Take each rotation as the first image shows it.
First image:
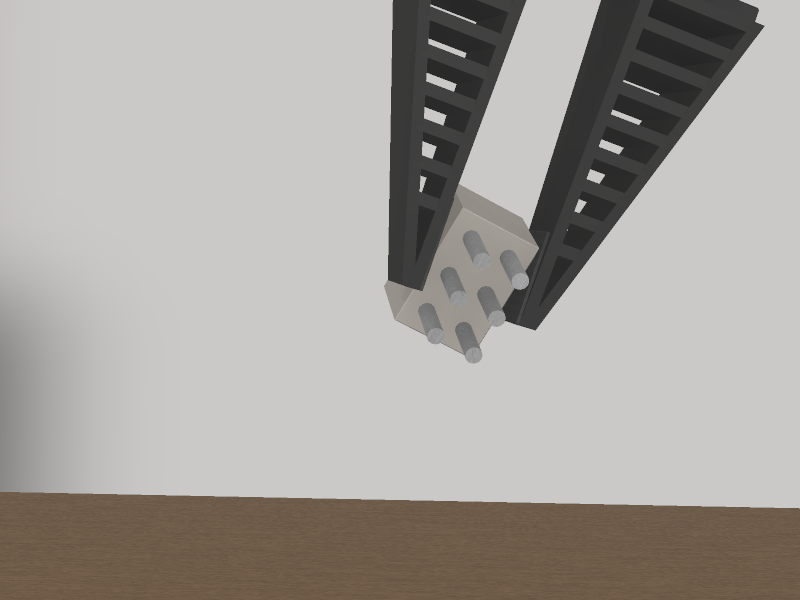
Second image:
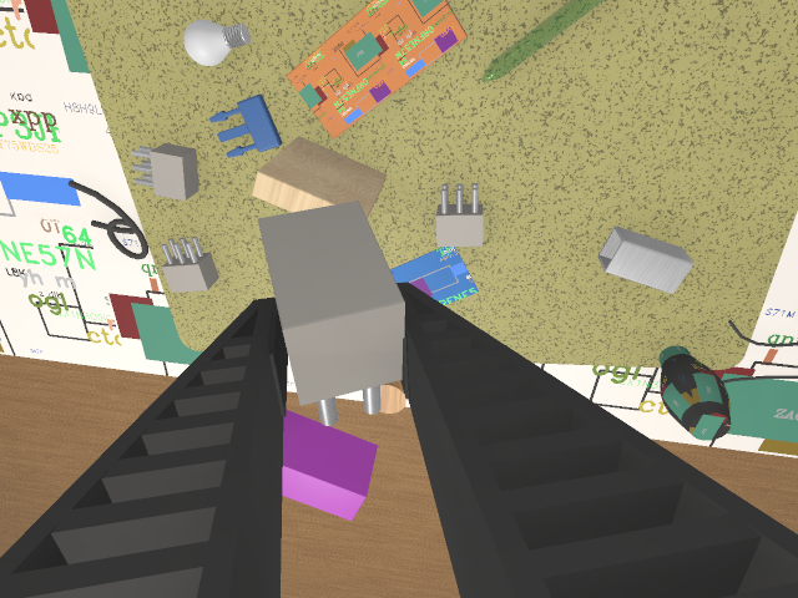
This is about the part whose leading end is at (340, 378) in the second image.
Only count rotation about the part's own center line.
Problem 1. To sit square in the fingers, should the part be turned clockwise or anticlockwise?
anticlockwise

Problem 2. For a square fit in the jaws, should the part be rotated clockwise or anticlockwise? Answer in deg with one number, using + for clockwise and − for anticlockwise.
-8
